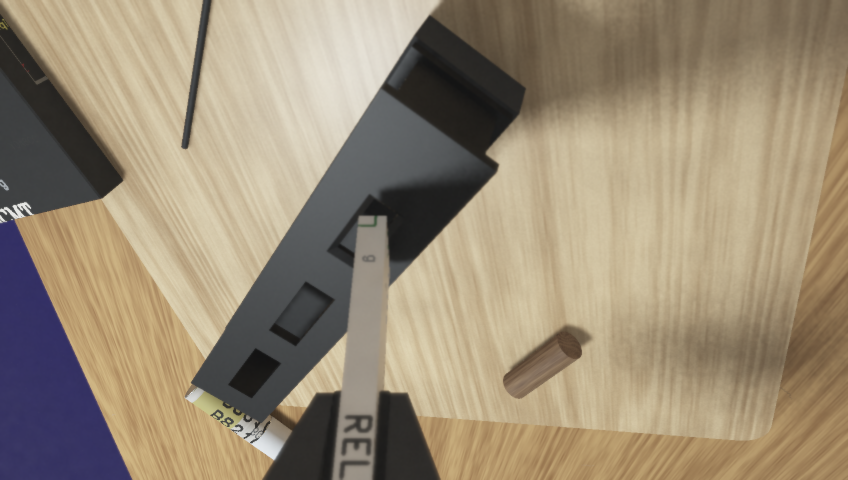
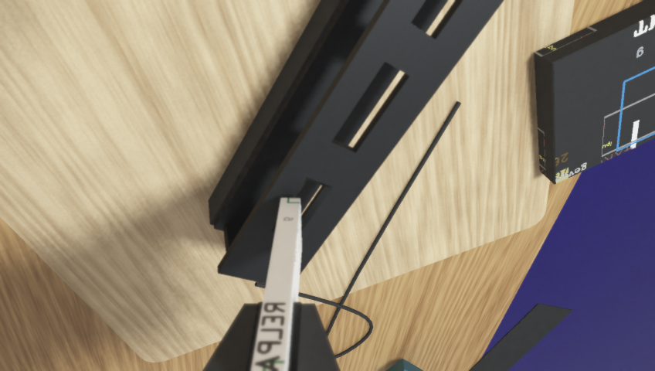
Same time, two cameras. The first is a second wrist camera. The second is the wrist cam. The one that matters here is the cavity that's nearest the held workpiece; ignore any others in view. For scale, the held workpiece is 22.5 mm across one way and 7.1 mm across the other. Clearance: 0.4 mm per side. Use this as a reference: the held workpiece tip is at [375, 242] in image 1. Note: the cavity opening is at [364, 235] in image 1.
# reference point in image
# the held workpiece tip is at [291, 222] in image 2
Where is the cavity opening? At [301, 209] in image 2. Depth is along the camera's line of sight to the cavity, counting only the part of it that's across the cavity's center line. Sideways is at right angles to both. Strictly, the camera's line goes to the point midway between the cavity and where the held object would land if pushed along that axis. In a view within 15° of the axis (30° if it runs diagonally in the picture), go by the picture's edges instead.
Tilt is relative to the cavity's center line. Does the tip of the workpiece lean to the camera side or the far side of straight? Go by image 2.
It leans to the far side, by 12°.
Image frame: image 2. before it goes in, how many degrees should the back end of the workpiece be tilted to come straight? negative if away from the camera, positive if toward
-12°
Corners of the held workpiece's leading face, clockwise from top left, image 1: [363, 215], [383, 216], [386, 266], [368, 266]
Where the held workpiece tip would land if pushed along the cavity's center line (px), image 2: [289, 215]
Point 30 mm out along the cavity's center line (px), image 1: [324, 310]
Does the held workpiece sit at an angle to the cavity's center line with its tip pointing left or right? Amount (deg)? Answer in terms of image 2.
Right, 12°
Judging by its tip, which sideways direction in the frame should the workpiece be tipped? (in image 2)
Left
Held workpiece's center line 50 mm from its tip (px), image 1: [362, 418]
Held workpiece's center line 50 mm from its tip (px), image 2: [280, 322]
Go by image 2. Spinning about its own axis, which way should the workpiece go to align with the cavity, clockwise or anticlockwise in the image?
It should go clockwise.
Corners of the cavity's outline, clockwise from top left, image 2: [308, 183], [325, 189], [295, 233], [278, 228]
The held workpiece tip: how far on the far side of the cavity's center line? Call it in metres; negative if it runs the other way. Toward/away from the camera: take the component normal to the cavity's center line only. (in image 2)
0.0011
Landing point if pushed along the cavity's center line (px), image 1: [380, 232]
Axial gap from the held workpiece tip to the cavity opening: 0.0045 m
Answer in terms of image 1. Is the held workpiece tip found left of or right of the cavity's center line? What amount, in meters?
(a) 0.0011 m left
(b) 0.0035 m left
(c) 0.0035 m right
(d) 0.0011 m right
c
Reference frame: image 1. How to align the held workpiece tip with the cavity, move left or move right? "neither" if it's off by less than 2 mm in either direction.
Left
